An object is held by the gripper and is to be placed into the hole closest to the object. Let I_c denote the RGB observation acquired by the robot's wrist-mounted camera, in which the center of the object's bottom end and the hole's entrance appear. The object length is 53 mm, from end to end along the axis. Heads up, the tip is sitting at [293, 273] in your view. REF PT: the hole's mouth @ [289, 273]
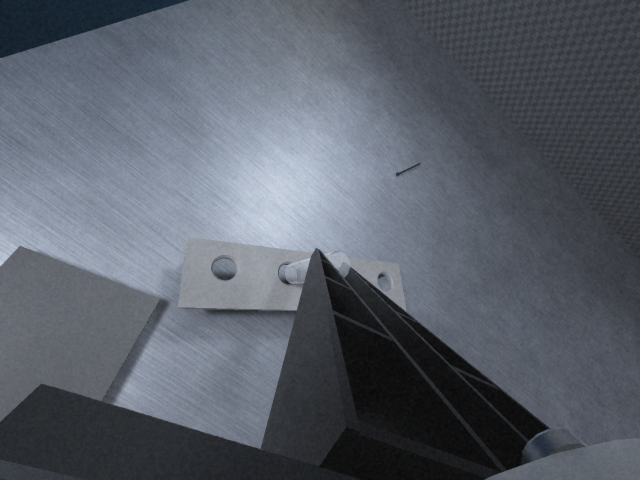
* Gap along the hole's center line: 6.8 mm
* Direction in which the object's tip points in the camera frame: [-0.48, 0.18, 0.86]
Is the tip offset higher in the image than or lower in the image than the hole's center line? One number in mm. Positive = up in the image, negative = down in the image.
-1.9
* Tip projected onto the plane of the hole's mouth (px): [289, 276]
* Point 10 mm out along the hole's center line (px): [295, 269]
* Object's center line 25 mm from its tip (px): [311, 270]
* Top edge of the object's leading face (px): [294, 264]
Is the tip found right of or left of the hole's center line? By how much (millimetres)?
0.0 mm
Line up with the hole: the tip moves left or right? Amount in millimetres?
0.0 mm
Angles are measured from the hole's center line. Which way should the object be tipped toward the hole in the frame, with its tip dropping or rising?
dropping
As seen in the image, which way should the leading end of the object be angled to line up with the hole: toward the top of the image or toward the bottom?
bottom
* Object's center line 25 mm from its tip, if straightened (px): [311, 262]
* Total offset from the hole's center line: 1.9 mm
